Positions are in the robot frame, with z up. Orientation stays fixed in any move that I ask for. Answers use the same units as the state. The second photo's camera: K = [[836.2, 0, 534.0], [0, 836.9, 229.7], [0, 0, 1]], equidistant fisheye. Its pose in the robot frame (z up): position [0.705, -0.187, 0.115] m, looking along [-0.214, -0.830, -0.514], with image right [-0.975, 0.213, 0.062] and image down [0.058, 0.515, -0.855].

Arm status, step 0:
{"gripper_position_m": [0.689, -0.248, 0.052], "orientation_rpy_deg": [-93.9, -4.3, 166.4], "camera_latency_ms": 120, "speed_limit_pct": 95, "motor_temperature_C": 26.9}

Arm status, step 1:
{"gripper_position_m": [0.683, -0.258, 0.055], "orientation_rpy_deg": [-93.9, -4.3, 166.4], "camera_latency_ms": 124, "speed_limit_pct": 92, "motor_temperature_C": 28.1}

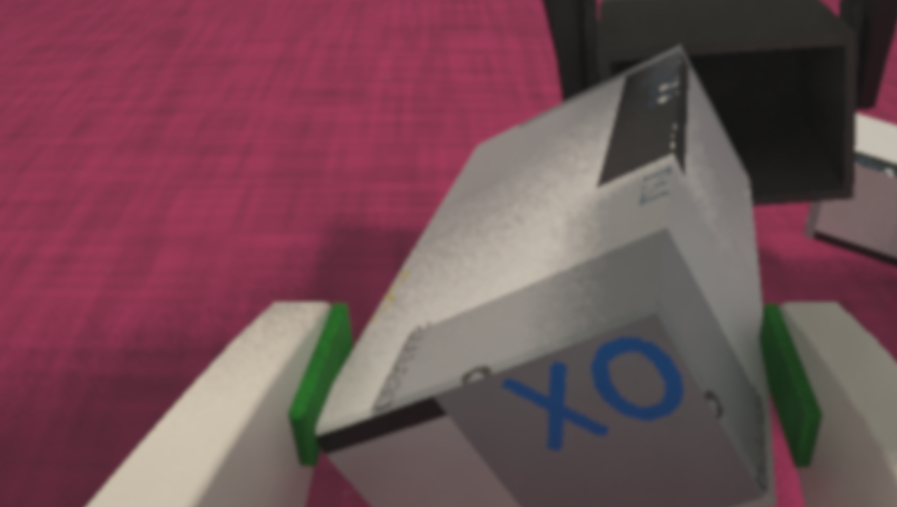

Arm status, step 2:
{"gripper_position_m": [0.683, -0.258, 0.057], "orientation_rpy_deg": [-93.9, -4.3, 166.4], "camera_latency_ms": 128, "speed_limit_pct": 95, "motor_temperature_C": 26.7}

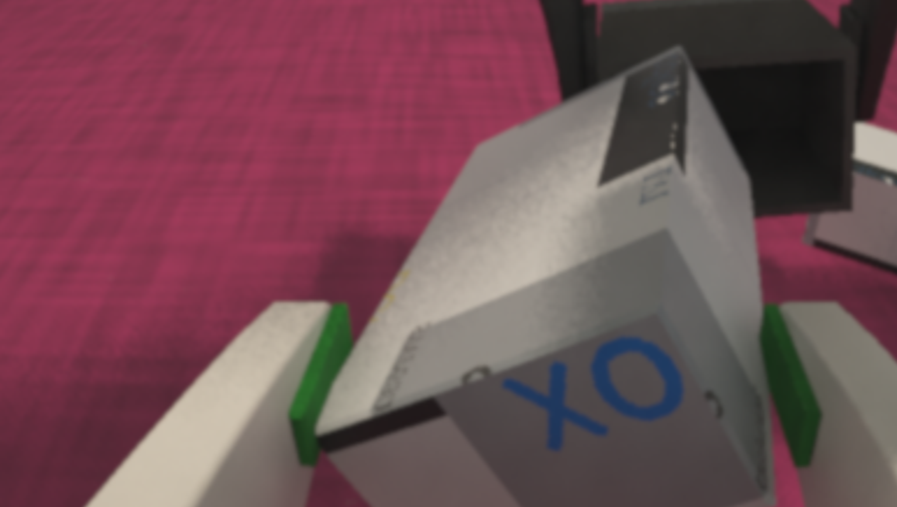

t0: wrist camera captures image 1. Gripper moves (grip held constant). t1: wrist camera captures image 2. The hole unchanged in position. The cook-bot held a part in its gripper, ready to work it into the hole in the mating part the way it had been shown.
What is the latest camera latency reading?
128 ms
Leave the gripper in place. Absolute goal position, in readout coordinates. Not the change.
[0.683, -0.258, 0.057]
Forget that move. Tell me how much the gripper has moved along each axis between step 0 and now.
[-0.006, -0.010, 0.005]
